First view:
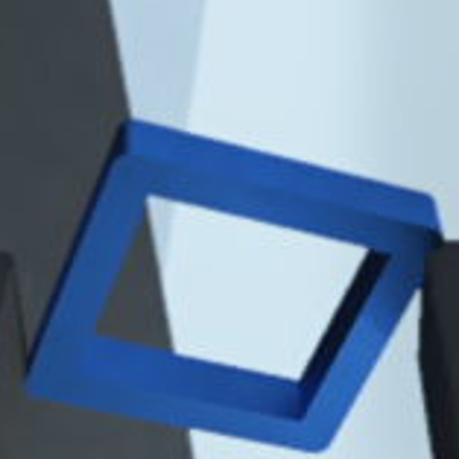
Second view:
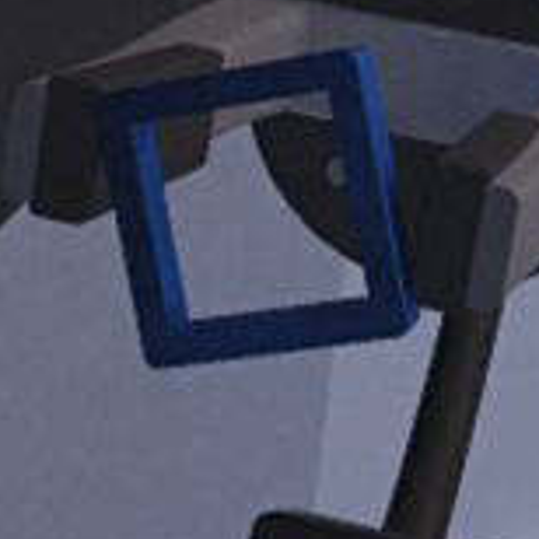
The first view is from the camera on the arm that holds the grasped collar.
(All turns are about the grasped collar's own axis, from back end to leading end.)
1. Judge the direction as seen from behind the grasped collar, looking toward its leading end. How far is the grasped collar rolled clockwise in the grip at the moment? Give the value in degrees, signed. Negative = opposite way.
21
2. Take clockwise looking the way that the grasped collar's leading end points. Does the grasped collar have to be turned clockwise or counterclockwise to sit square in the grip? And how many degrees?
counterclockwise, 21 deg
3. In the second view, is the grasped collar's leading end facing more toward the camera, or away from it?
toward
